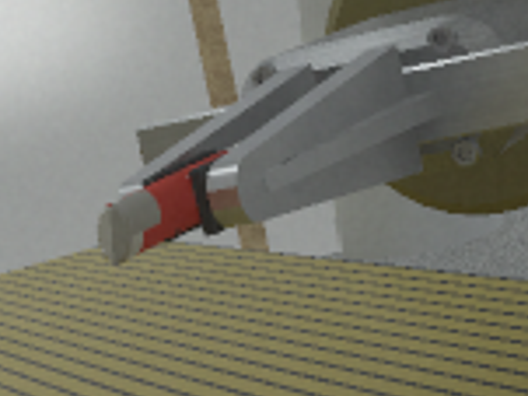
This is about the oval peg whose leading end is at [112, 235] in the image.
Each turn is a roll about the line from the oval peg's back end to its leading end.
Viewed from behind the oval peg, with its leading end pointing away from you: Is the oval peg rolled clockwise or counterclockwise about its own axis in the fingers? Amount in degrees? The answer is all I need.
13 deg counterclockwise
